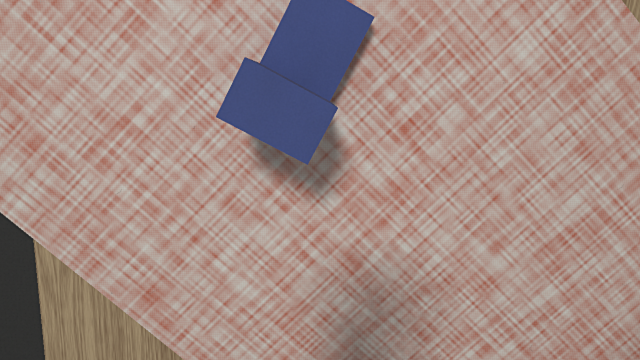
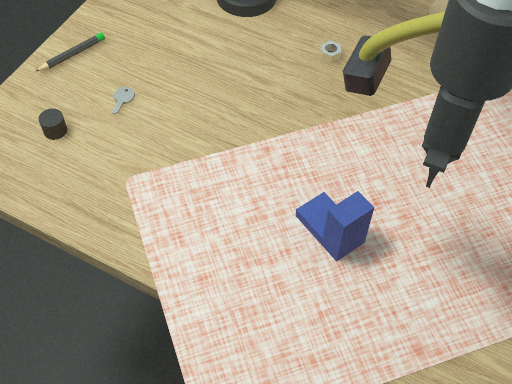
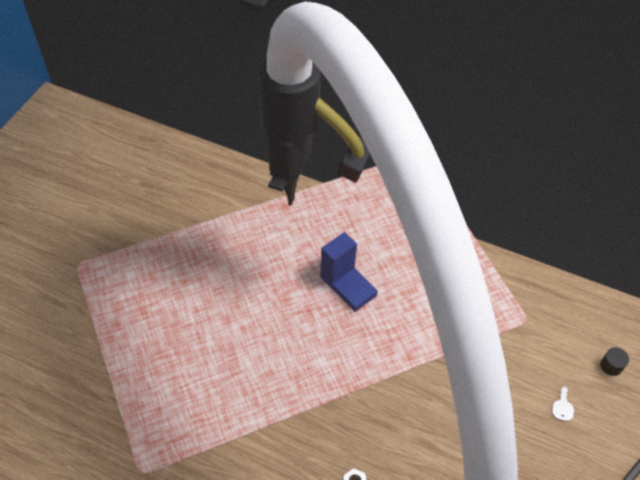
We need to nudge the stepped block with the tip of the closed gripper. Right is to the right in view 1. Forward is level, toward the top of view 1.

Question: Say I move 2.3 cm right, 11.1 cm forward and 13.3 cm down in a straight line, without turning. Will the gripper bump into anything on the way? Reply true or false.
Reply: true
